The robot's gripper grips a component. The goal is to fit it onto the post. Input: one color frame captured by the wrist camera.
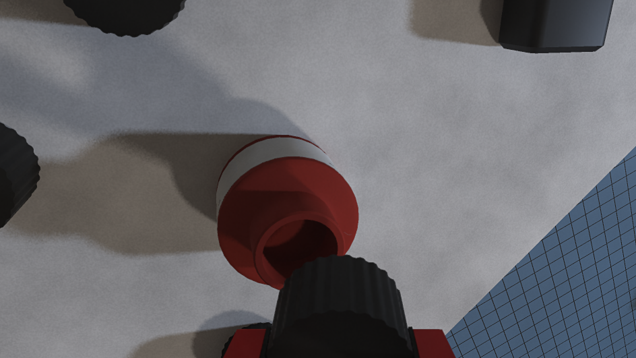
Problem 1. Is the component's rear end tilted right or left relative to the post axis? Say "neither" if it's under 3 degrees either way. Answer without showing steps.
Left
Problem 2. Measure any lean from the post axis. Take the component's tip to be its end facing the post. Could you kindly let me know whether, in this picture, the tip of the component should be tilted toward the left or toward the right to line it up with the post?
The tip should be tilted toward the left.
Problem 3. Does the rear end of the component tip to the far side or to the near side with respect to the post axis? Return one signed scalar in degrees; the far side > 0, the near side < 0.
-6
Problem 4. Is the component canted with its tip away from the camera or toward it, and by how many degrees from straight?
Tip away from the camera, 6°
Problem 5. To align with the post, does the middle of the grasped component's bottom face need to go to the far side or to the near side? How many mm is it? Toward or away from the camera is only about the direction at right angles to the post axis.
Near side, 6.6 mm
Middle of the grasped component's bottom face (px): (339, 308)
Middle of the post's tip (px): (300, 253)
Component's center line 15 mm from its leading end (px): (339, 347)
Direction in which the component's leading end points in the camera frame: [0.00, -0.34, 0.94]
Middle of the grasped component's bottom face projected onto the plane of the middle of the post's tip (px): (321, 263)
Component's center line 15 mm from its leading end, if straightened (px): (355, 346)
